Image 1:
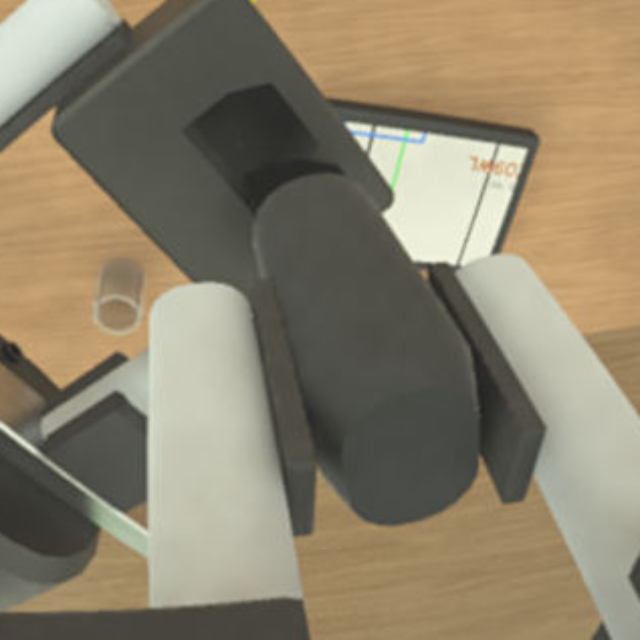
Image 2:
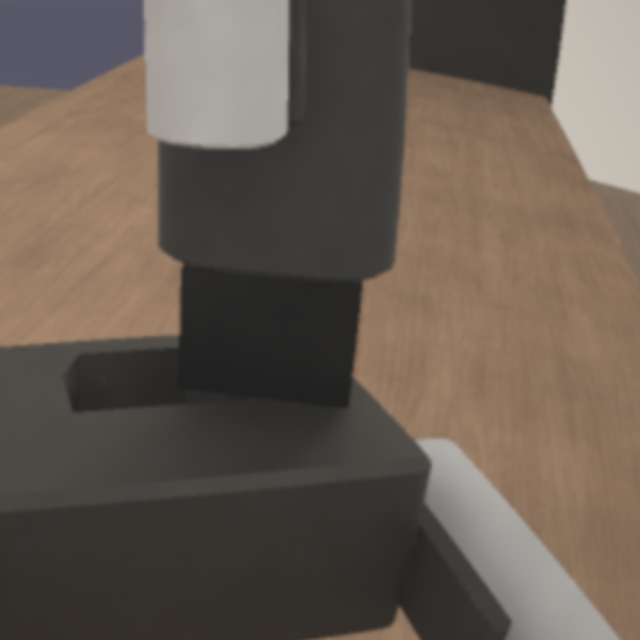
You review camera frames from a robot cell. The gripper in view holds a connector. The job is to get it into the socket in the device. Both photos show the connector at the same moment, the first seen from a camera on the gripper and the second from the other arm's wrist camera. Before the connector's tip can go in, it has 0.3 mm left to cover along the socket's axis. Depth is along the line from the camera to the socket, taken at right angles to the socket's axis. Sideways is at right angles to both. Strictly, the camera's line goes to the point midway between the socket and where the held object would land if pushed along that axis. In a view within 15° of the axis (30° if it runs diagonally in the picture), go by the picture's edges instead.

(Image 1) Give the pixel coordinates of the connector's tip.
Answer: (300,210)
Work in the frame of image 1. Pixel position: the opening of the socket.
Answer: (256,143)
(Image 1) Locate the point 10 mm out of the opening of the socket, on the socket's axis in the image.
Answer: (270,171)
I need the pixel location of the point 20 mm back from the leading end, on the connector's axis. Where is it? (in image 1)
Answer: (334,285)
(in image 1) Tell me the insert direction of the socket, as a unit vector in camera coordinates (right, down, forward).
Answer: [-0.09, -0.44, 0.89]
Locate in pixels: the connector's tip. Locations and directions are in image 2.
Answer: (268,370)
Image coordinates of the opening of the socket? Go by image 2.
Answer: (146,376)
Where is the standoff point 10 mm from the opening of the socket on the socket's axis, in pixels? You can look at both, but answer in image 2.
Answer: (147,275)
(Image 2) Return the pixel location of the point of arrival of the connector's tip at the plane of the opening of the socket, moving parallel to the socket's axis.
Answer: (268,373)
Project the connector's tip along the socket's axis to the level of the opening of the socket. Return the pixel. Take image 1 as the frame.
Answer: (299,210)
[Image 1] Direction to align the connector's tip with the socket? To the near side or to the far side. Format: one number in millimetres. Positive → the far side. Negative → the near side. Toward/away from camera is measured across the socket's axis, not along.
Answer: -11.9
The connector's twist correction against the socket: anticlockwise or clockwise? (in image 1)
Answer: The twist correction is anticlockwise.
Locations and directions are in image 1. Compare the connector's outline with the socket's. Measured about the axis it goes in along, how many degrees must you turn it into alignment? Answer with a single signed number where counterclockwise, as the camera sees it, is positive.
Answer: +24.2 degrees
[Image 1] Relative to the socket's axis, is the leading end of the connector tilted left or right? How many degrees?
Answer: 0.8 degrees right
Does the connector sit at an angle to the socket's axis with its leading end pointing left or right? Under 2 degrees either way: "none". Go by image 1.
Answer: none
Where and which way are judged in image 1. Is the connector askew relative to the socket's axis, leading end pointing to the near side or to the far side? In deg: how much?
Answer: 0.2 degrees to the near side
